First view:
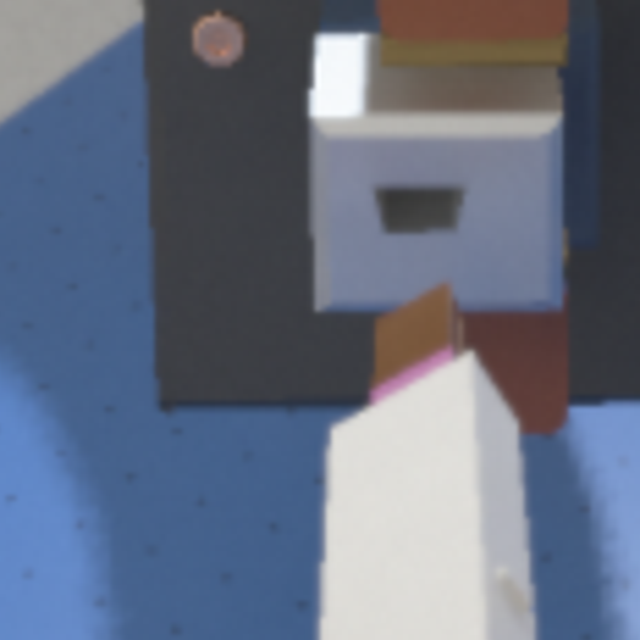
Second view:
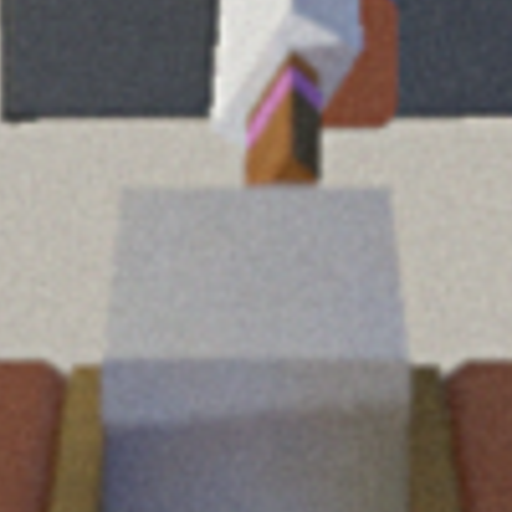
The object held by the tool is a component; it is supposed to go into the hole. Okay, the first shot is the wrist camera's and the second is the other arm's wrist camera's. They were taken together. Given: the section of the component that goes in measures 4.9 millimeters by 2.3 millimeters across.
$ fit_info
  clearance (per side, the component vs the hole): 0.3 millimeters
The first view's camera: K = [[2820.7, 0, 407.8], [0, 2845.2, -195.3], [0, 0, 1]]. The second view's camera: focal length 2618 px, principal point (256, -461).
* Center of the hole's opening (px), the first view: (419, 209)
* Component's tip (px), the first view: (421, 315)
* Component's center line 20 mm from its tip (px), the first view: (425, 490)
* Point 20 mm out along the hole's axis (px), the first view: (421, 353)
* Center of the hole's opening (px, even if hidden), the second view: (241, 302)
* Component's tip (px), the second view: (283, 200)
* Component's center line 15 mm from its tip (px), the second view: (286, 77)
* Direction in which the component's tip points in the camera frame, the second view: [-0.02, 0.22, -0.97]
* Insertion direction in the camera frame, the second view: [0.00, 0.23, -0.97]
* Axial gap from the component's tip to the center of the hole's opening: 10.4 mm
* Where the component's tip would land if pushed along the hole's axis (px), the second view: (285, 303)
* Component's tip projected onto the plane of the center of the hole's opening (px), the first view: (421, 242)
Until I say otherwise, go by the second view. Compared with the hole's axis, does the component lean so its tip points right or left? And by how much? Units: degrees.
1° left
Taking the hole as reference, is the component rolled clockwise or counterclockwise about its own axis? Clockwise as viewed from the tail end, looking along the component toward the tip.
Counterclockwise
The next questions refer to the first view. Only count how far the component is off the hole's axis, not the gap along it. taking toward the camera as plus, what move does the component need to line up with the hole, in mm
+2.1 mm
